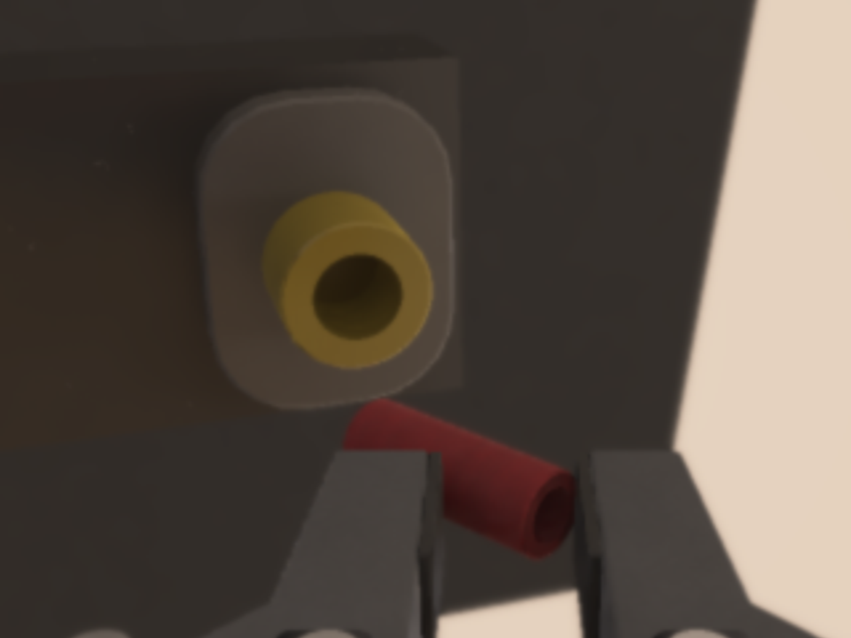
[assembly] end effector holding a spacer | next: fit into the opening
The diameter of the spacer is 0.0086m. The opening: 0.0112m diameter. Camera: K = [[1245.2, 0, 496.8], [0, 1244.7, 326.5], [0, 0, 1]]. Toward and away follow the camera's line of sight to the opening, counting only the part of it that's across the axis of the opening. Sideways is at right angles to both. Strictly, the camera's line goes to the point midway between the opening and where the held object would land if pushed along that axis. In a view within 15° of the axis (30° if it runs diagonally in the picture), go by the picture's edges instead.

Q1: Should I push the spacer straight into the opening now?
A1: No. Swing the spacer's rear end 27 deg left and 14 deg to the near side, pivoting on its tip. Shift the spacer 6.5 mm right and 2.3 mm to the near side. Then slide it straight in.
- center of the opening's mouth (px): (358, 297)
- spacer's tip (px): (373, 439)
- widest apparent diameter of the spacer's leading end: 85 px
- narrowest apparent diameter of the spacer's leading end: 55 px
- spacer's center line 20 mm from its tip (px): (523, 503)
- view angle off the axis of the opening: 23 deg
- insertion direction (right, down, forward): [-0.32, -0.35, 0.88]
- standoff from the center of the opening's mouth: 28.4 mm
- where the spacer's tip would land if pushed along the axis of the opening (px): (320, 339)
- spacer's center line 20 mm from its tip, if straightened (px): (425, 536)
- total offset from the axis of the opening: 6.9 mm
